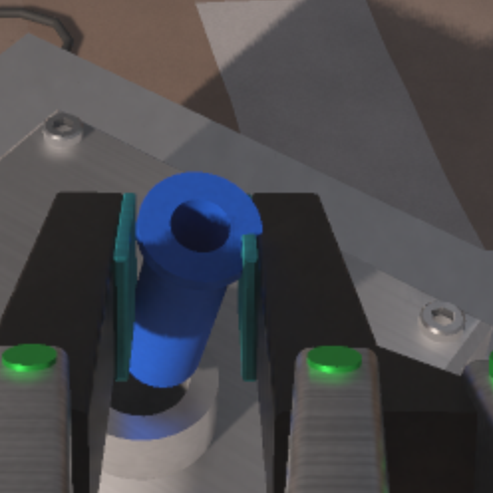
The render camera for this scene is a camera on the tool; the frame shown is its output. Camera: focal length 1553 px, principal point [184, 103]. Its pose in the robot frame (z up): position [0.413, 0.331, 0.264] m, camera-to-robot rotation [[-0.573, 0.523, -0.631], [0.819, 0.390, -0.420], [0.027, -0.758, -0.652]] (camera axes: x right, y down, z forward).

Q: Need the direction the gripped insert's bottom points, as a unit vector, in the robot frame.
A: [-0.14, -0.25, -0.96]
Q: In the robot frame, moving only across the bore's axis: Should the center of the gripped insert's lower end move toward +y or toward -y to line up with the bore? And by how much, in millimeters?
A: 1.7 mm -y
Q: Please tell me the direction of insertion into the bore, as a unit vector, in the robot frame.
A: [0.00, 0.00, -1.00]
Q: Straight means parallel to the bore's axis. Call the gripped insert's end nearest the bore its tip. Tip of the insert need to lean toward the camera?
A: Yes
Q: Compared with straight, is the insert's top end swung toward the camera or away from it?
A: The top end is swung toward the camera.
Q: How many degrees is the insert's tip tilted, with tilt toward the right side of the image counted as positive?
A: -7°
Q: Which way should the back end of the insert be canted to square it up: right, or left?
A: It should be canted left.
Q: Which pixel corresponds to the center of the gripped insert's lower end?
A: [161, 349]
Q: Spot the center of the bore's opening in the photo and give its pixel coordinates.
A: [141, 377]
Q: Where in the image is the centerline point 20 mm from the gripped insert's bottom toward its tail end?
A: [184, 274]
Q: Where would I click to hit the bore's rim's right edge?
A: [189, 377]
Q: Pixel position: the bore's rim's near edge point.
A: [140, 415]
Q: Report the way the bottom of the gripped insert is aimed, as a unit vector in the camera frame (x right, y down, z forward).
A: [-0.15, 0.56, 0.82]
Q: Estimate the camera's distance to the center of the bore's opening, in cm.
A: 20.0 cm
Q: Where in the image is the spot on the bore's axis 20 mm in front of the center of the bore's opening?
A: [142, 268]
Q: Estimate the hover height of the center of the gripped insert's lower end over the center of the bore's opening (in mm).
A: 4.7
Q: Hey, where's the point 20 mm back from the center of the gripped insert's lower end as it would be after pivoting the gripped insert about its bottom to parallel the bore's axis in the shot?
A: [163, 237]
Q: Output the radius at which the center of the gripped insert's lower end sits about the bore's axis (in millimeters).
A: 2.4
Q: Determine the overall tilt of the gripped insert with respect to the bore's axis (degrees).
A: 16
